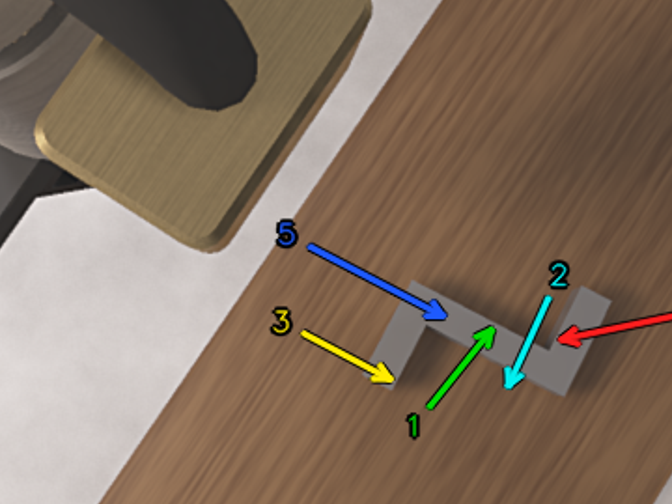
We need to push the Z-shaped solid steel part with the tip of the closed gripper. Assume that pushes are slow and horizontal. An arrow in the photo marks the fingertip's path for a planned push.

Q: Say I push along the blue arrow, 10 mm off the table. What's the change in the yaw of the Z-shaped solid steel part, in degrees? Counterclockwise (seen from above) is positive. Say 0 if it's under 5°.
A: 0
